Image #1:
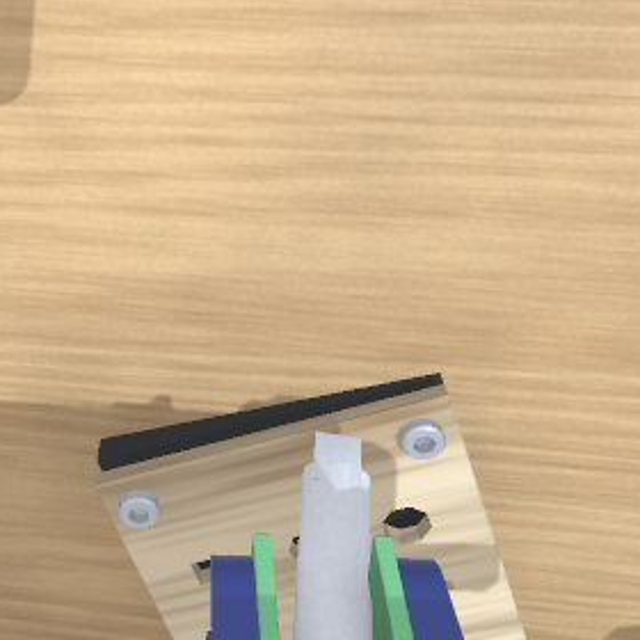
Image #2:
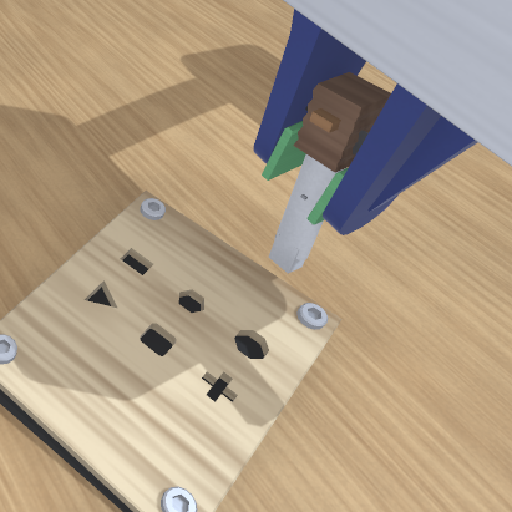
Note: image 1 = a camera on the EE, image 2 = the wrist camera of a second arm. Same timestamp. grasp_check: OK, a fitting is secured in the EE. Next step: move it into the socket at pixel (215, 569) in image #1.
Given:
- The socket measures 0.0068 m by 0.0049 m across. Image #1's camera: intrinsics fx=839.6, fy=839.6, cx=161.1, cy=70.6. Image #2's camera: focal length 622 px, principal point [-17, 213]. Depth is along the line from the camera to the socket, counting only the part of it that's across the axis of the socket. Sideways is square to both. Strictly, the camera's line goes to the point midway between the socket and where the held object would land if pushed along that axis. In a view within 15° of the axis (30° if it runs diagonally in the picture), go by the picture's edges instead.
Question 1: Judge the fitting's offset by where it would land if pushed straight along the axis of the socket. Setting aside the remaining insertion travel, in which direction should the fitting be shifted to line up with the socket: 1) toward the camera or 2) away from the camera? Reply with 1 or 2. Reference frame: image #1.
2

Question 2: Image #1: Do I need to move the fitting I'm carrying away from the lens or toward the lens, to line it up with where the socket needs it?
I need to move it away from the lens.

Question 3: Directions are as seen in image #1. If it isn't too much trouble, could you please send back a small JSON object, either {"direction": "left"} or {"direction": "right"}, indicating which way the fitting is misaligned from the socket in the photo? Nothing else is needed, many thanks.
{"direction": "right"}

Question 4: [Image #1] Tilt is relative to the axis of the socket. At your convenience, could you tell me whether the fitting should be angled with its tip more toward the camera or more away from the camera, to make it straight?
Away

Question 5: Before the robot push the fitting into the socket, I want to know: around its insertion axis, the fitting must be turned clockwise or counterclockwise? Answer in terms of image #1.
Counterclockwise

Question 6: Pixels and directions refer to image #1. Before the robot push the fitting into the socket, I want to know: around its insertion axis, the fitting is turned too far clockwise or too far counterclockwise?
Too far clockwise

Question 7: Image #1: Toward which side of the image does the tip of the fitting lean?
Right
